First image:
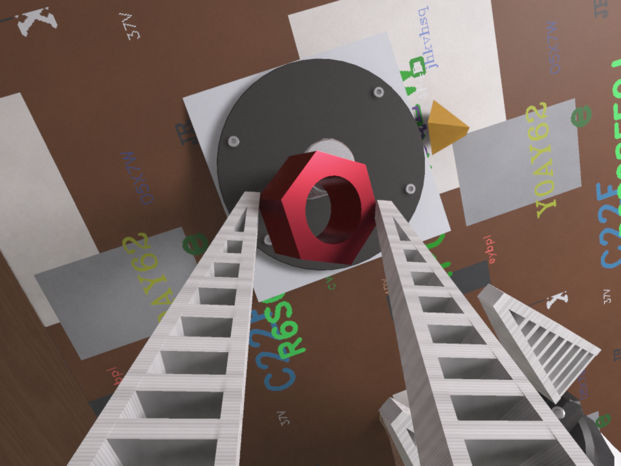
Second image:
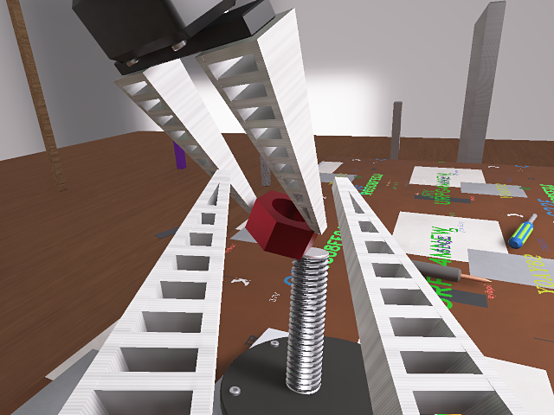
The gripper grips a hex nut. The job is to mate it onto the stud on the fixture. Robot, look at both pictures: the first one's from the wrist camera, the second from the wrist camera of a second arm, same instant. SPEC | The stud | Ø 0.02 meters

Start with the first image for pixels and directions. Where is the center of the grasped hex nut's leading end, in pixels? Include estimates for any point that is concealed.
(305, 209)
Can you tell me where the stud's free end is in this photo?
(329, 165)
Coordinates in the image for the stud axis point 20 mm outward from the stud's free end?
(338, 158)
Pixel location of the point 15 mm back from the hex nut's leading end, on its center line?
(330, 209)
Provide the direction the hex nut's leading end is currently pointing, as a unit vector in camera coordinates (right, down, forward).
[-0.53, -0.07, 0.85]
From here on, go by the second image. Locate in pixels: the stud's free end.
(310, 251)
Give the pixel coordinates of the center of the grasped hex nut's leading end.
(279, 237)
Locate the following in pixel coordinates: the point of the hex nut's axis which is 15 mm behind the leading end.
(290, 213)
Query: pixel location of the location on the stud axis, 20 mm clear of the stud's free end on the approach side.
(313, 214)
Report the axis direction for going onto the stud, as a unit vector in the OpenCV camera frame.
[-0.04, 0.99, 0.14]
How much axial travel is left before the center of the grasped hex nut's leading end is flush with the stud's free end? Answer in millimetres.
8.1 mm
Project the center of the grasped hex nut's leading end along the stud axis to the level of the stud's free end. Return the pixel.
(278, 252)
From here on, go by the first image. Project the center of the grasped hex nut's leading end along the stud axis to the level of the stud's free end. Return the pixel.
(303, 209)
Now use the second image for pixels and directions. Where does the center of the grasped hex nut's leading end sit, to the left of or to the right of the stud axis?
left
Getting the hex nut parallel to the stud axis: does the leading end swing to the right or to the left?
right
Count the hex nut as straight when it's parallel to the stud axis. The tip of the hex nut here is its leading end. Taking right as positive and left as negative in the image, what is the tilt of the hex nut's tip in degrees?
-19°
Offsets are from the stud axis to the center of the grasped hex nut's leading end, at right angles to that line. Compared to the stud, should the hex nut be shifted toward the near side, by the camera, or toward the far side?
Toward the far side, 6.6 mm.
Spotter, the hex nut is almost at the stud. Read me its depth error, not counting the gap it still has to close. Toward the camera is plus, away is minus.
+6.6 mm
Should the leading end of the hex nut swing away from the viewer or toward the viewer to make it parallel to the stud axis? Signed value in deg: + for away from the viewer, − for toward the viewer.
-18
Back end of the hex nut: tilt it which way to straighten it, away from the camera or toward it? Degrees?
Away from the camera, 18°
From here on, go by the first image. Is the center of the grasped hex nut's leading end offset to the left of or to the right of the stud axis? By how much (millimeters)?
left, 9.1 mm
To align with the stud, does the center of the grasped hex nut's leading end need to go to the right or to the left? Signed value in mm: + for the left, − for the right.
-9.1
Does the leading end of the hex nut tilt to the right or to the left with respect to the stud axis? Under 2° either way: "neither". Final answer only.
left
